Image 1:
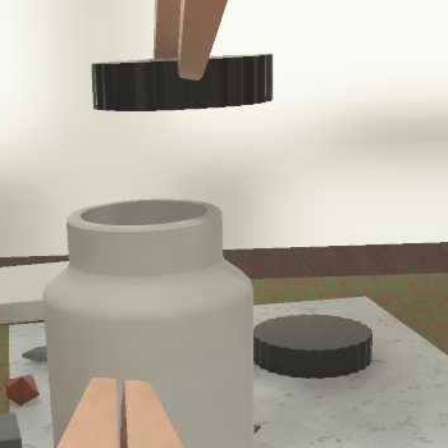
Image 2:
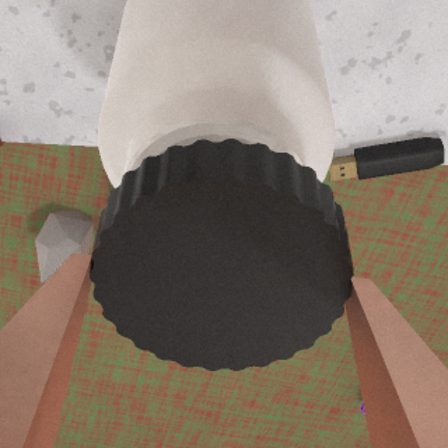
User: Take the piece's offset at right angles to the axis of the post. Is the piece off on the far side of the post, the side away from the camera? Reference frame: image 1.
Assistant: Yes
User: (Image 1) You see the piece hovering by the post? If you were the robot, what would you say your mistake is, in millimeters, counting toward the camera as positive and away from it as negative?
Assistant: -1 mm
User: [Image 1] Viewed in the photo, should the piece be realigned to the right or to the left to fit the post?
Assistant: Left
